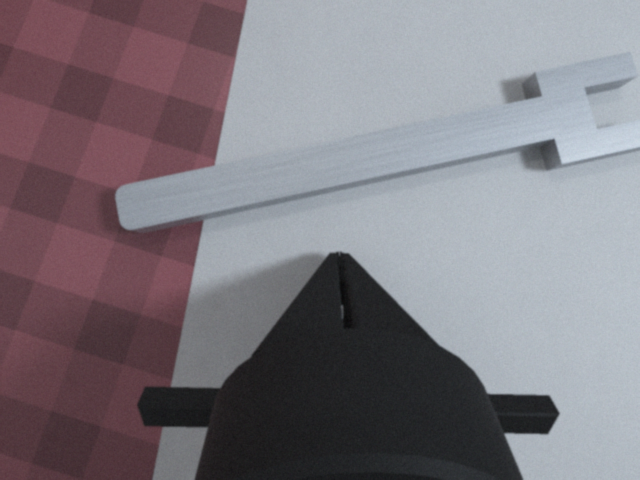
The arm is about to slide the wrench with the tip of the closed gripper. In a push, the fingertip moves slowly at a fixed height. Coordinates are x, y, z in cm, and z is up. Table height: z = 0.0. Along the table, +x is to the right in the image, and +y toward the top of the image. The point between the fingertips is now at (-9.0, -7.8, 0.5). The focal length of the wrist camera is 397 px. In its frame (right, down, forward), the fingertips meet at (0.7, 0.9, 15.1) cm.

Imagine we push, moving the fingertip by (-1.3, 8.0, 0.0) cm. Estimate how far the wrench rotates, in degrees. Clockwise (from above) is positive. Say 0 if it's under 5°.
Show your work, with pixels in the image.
The push goes from (338, 263) to (306, 63).
In the image, it goes mostly up.
The center of mass is at (410, 150).
The push's line passes left of the center of mass.
Pushing up, left of the center of mass, turns it clockwise.
Answer: 31
